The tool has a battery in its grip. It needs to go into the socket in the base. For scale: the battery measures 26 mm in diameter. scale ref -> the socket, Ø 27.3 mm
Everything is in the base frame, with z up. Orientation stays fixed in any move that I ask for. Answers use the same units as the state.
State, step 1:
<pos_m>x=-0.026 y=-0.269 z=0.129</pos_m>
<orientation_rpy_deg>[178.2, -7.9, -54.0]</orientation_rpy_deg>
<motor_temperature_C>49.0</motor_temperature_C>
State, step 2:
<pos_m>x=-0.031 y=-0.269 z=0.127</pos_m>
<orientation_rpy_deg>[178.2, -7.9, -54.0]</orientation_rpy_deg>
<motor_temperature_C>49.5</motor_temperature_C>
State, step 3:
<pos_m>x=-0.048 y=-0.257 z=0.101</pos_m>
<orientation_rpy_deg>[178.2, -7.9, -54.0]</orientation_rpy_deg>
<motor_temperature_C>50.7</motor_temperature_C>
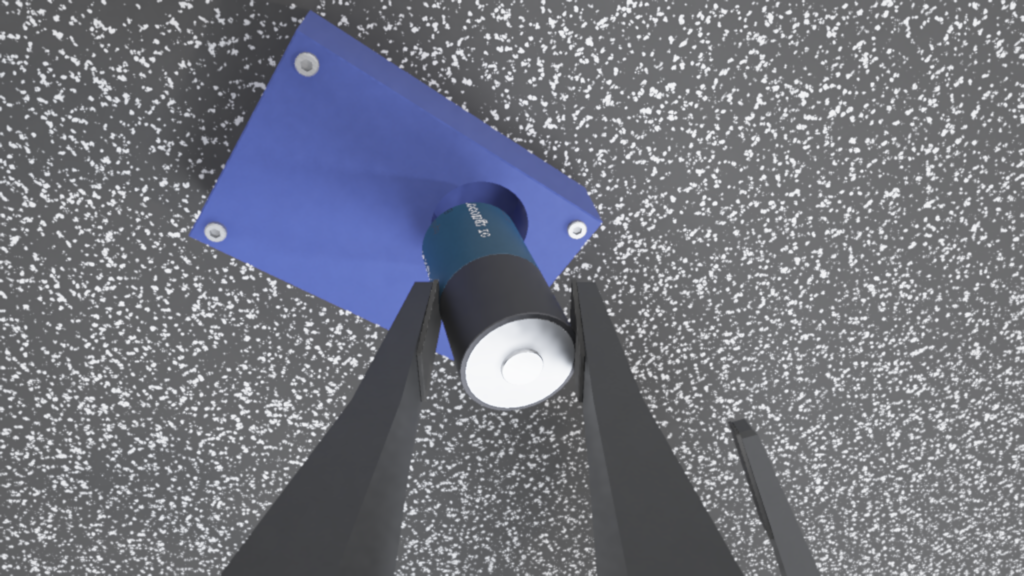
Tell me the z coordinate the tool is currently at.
0.101 m

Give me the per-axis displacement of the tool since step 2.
x=-0.017 y=0.012 z=-0.026

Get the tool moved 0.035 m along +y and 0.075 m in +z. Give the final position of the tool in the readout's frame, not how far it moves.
x=-0.048 y=-0.222 z=0.176

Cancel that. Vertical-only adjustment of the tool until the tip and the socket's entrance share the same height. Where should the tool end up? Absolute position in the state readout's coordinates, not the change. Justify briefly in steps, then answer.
Now at x=-0.048 y=-0.257 z=0.101
Move by x=0.000 y=0.000 z=-0.010
x: -0.048 + 0.000 = -0.048
y: -0.257 + 0.000 = -0.257
z: 0.101 - 0.010 = 0.091
=> x=-0.048 y=-0.257 z=0.091
